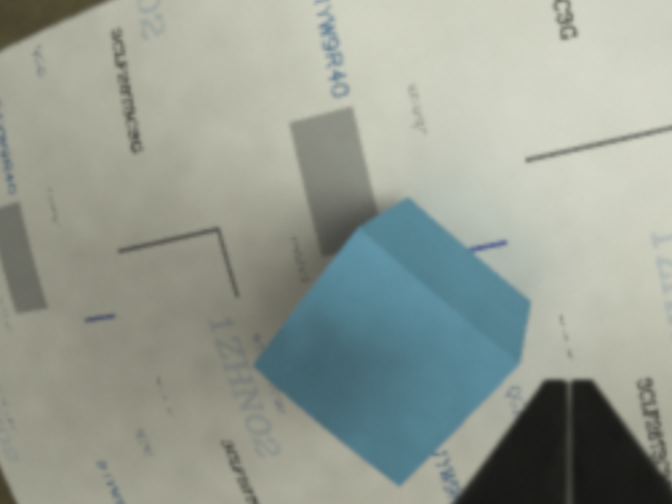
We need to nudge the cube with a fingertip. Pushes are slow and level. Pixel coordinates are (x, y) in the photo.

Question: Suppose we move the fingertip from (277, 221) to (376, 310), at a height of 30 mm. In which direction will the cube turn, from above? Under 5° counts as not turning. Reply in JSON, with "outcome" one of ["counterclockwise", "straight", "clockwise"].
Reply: {"outcome": "straight"}
